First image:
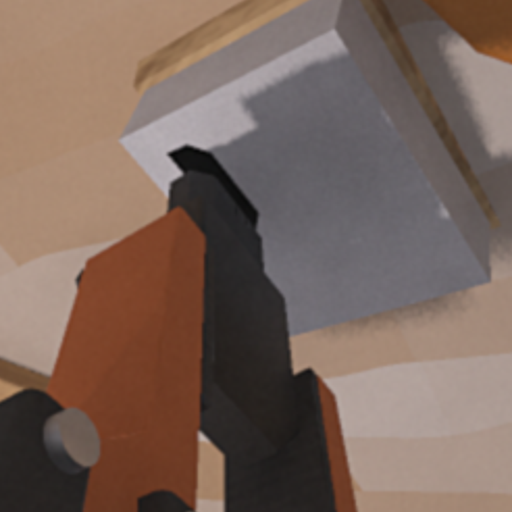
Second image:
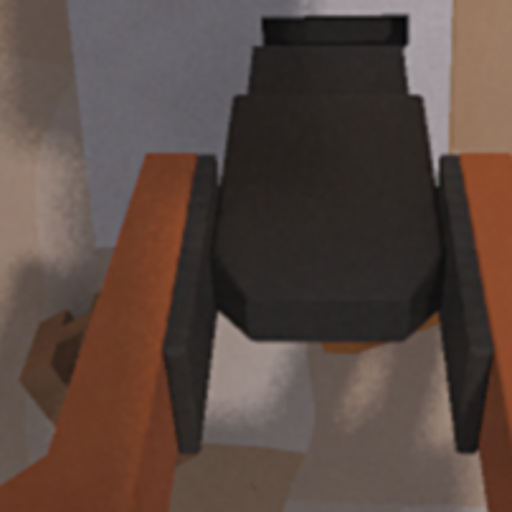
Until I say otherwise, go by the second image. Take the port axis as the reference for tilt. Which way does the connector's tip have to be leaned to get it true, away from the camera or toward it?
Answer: Away
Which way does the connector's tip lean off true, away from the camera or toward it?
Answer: Toward
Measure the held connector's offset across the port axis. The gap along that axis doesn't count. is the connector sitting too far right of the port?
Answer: no
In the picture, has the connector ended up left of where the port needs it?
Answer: Yes
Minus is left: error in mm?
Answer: -1 mm
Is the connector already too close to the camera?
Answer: No
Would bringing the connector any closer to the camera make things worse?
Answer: No
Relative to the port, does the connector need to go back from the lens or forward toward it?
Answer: Forward toward the lens, 2 mm.
